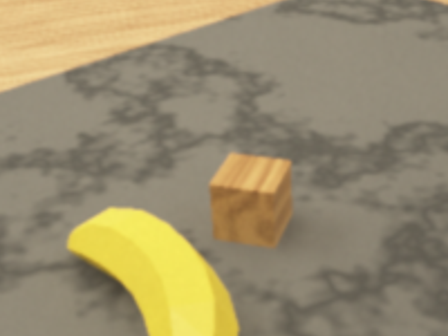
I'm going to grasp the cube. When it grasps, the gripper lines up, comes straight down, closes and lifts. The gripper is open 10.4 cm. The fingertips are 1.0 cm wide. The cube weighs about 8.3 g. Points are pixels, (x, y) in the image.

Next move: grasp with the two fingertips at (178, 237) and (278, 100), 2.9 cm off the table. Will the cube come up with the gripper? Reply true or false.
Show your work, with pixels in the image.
Way in: clear.
Between the pads: nothing. They close 0.5 cm short of it.
Answer: false
